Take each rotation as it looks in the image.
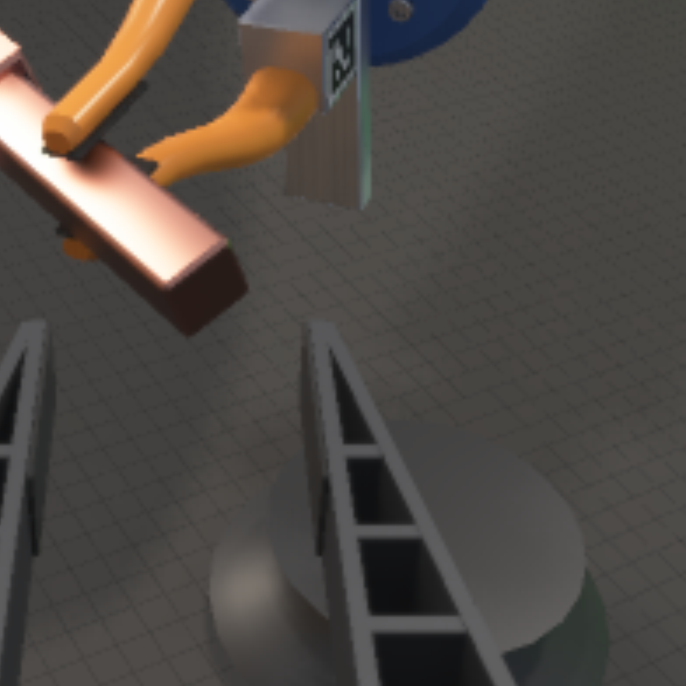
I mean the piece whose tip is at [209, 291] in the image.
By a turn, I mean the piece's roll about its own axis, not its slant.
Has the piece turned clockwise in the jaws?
No
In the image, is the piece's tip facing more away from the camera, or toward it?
Toward
